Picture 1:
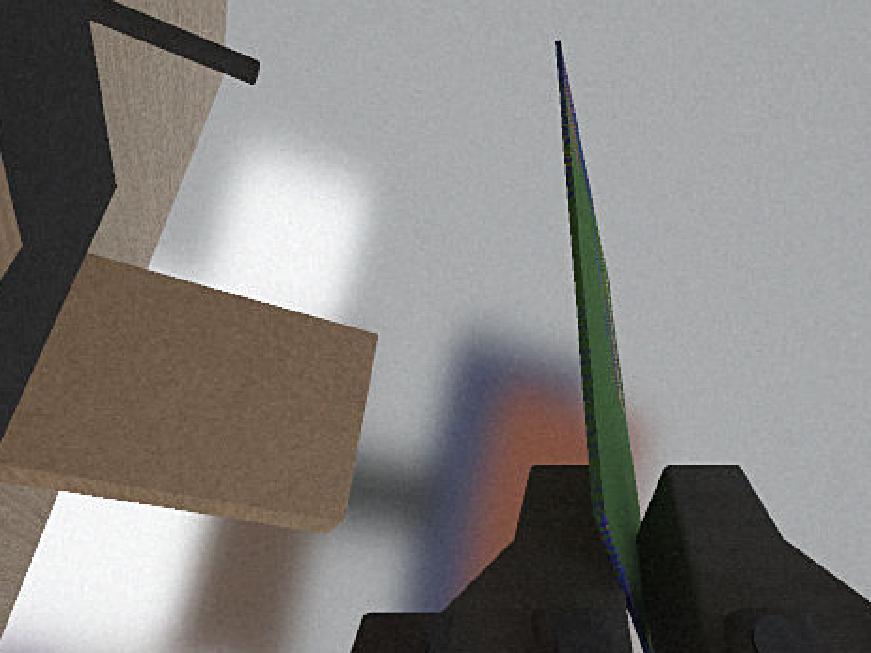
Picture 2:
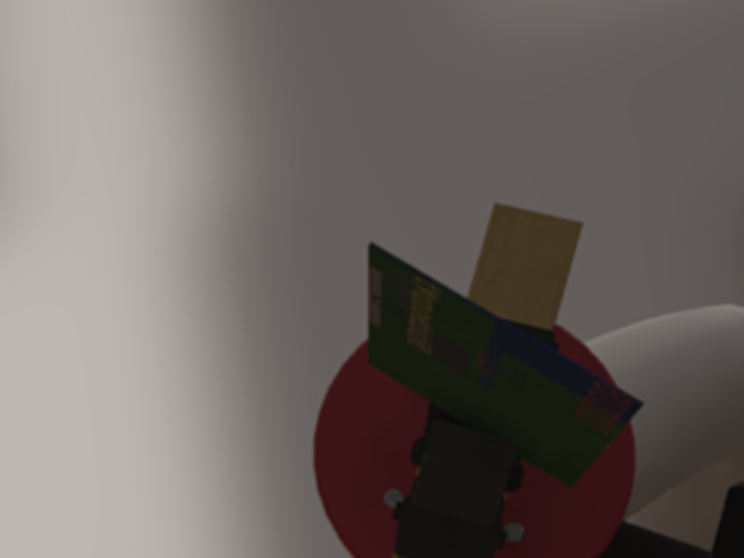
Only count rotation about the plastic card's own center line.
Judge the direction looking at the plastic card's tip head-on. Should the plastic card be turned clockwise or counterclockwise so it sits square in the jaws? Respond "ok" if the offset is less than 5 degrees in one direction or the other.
counterclockwise
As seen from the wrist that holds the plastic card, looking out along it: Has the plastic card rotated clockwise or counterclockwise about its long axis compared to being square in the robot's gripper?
counterclockwise
